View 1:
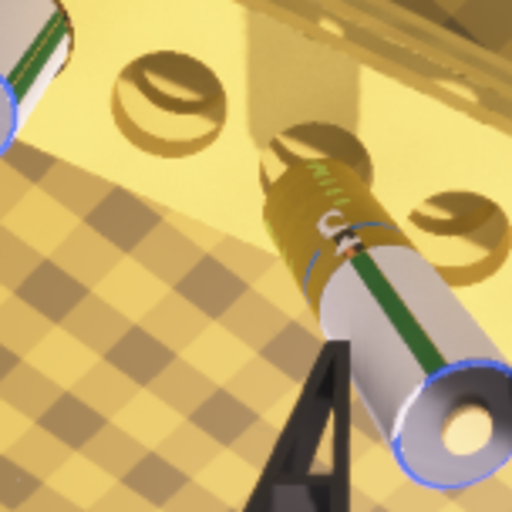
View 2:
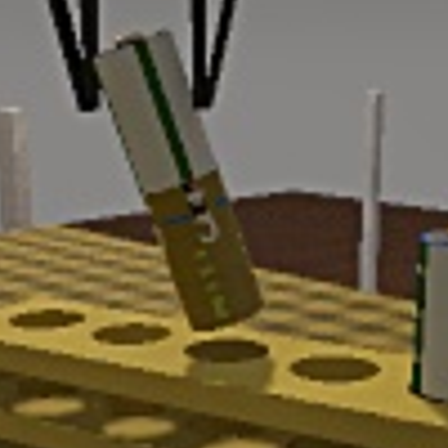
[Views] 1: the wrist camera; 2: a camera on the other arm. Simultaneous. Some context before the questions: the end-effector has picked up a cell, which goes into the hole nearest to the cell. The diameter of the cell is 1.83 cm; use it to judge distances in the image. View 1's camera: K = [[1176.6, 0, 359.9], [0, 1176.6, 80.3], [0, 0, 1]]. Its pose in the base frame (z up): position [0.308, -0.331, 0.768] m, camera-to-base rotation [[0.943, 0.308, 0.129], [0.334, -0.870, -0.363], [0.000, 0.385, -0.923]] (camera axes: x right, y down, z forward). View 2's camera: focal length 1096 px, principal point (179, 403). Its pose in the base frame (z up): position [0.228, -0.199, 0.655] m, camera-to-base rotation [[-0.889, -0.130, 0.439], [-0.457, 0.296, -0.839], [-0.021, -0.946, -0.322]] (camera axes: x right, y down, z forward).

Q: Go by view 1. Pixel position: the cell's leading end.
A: (314, 206)
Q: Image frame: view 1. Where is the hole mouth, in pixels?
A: (316, 174)
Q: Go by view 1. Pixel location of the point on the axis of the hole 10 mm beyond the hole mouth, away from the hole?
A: (314, 201)
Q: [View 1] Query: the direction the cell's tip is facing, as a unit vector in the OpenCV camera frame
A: [-0.31, -0.31, 0.90]
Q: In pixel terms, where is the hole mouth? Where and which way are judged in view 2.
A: (226, 350)
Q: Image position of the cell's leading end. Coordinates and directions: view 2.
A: (227, 316)
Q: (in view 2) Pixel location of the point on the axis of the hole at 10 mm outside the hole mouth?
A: (226, 308)
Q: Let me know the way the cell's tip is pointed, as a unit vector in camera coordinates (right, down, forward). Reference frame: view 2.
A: [0.34, 0.89, 0.32]
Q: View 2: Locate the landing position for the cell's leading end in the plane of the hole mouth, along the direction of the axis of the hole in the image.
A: (228, 347)
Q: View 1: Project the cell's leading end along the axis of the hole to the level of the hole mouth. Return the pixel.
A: (315, 186)
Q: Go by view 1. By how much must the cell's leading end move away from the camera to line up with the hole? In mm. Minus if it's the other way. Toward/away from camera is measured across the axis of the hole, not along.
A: -2
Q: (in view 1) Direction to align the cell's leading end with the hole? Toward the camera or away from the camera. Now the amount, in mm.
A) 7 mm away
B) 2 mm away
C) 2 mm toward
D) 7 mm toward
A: C
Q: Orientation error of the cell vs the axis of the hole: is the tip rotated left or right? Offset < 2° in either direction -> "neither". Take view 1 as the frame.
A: left
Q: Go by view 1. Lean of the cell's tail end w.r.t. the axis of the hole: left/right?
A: right
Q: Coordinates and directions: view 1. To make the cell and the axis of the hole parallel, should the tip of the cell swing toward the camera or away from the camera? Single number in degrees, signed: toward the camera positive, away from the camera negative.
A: 5
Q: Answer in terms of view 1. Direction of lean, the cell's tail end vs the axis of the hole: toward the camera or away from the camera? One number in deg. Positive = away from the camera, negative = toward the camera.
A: -5
